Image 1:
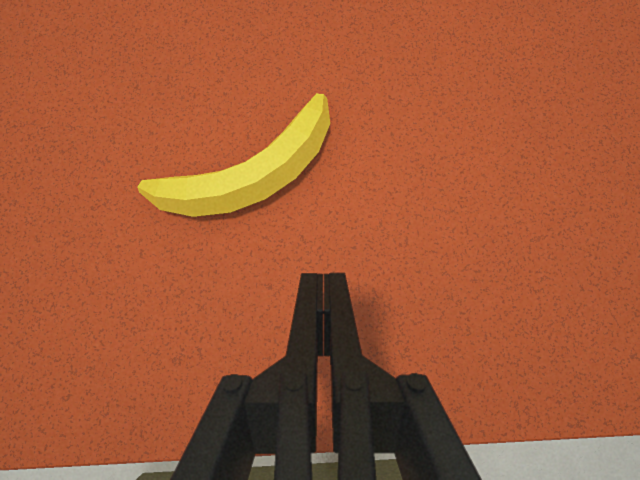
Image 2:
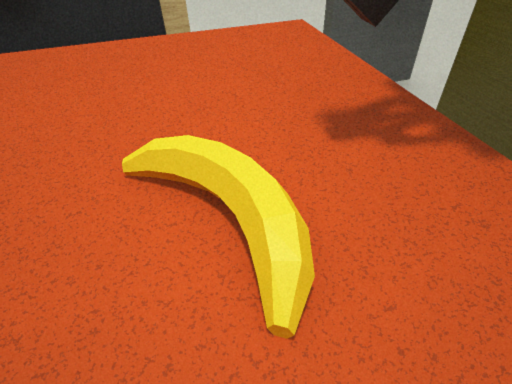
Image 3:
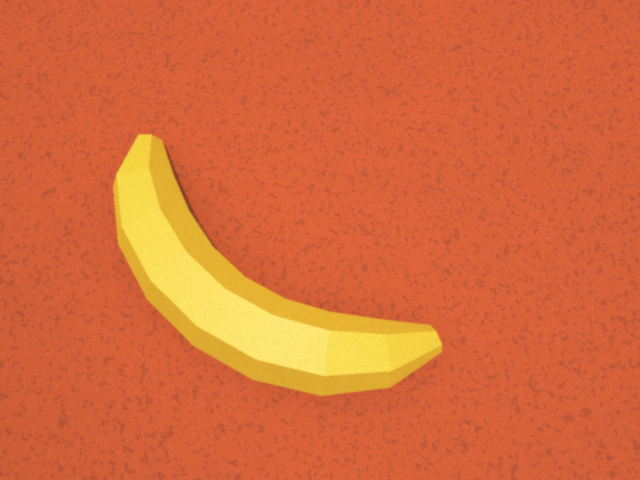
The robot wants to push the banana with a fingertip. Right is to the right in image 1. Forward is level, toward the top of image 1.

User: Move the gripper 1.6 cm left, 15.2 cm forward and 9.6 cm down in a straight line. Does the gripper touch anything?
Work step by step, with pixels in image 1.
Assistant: Path of the gripper's tip: (323, 295) to (303, 108)
Height above the table: 8.4 cm to -1.2 cm
After 11.1 cm, a finger hits the banana at (295, 151).
Answer: Yes.
